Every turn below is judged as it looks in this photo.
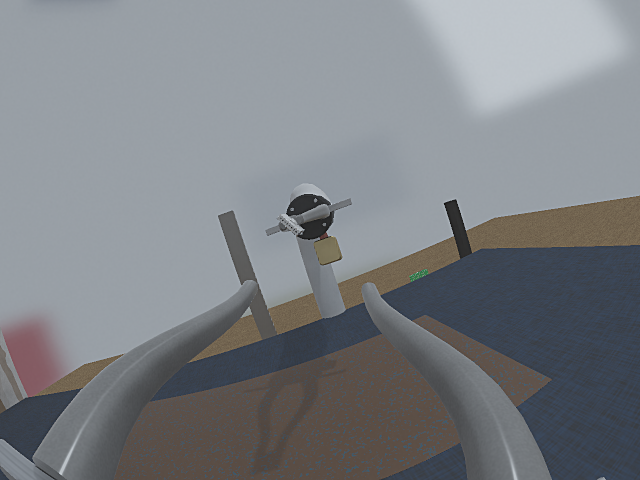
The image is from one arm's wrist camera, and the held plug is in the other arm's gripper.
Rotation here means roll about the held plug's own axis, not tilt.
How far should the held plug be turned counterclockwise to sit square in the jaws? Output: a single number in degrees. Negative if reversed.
-29
